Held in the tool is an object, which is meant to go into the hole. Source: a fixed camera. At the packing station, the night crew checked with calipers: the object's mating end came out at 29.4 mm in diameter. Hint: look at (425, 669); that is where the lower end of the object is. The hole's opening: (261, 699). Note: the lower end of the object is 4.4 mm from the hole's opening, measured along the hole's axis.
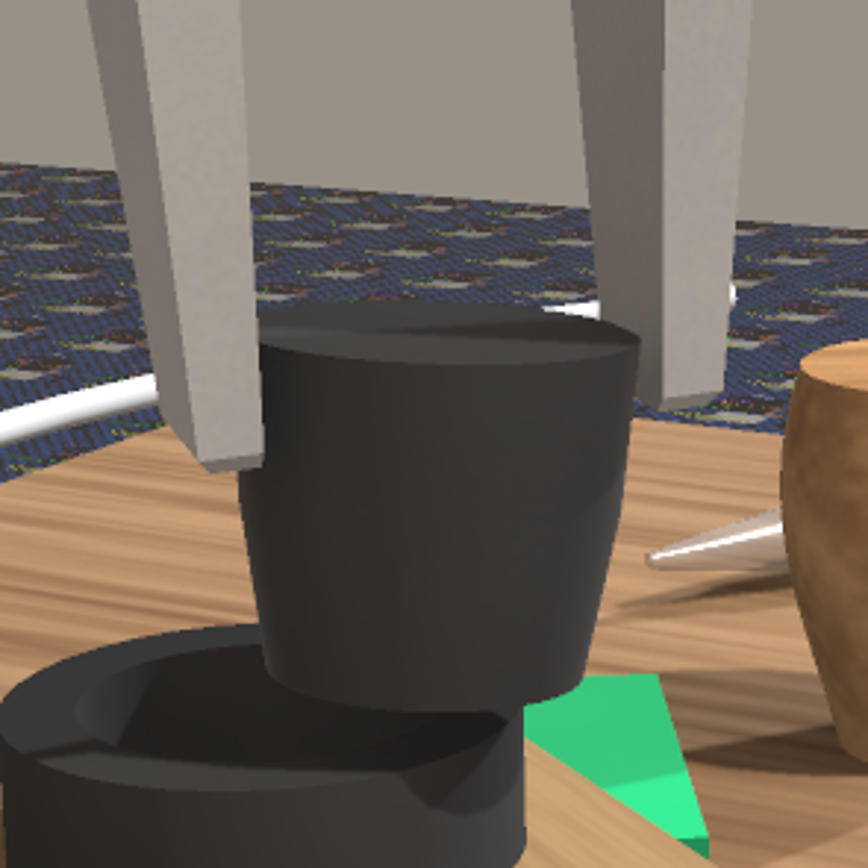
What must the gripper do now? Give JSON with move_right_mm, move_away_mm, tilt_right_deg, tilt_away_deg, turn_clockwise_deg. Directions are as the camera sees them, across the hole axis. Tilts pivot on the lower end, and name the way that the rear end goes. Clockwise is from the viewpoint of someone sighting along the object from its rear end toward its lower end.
{"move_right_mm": -13.0, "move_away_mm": 7.2, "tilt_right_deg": -3, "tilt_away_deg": -3, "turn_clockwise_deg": 0}

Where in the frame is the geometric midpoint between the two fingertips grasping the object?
(442, 421)

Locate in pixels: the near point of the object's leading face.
(431, 712)

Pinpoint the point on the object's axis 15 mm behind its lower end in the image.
(431, 480)

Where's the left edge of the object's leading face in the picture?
(266, 666)

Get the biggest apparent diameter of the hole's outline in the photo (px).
370

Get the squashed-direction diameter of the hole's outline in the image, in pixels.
117

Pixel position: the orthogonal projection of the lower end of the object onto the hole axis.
(259, 647)

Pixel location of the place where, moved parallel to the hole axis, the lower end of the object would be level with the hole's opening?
(426, 722)
